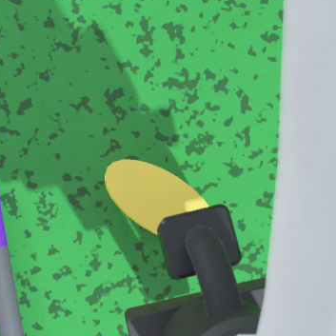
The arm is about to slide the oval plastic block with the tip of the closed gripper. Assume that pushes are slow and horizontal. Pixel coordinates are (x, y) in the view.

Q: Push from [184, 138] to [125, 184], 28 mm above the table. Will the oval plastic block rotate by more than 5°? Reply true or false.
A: true
